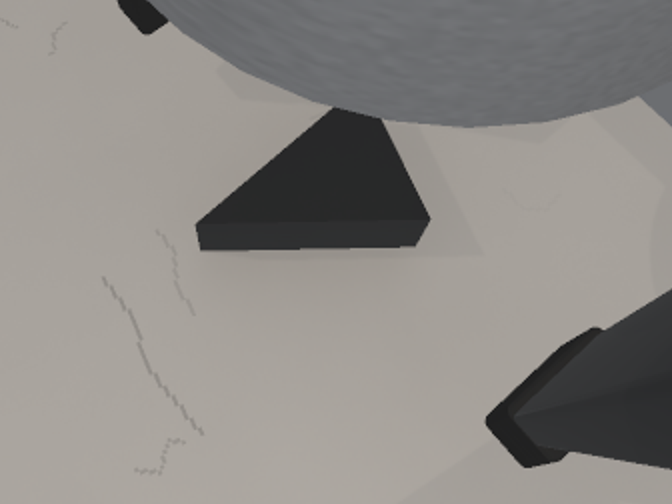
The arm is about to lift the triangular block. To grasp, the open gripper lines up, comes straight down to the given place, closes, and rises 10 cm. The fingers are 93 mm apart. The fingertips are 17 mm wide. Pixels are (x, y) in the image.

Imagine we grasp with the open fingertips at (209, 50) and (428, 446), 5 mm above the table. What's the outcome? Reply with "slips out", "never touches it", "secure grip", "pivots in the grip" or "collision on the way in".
secure grip
